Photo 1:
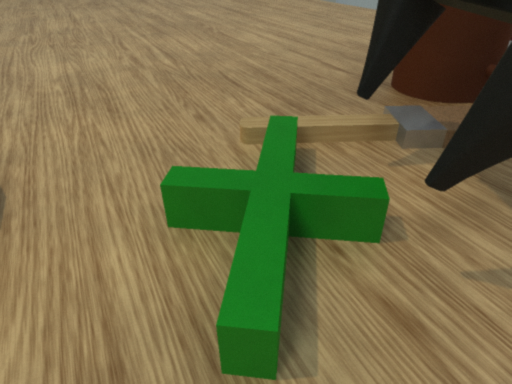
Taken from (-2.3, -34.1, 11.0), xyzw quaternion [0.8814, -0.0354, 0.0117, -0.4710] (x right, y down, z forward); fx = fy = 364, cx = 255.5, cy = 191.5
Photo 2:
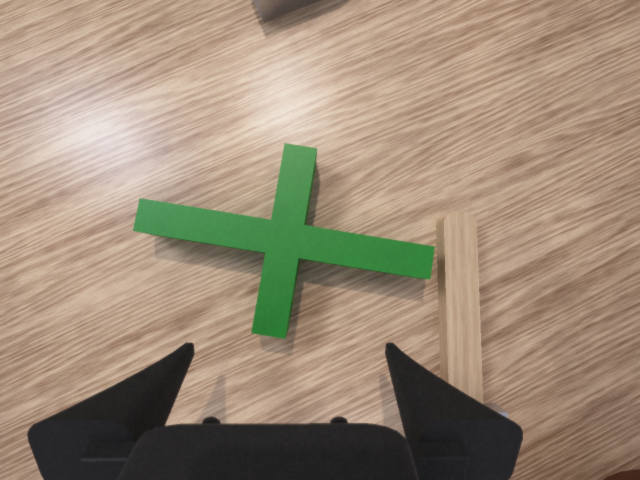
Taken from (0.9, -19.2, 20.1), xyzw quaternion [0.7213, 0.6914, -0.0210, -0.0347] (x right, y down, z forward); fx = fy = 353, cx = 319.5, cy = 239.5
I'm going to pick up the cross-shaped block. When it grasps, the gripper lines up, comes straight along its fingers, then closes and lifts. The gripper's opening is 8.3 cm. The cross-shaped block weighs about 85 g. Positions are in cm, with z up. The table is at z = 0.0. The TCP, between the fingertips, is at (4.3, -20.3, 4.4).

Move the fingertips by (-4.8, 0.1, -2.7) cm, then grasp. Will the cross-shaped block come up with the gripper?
No.

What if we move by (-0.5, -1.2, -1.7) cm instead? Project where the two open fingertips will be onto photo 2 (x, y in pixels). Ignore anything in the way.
(180, 330) and (353, 330)

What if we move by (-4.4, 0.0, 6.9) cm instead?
(97, 231) and (430, 234)

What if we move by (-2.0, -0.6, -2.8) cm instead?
(200, 297) and (361, 298)
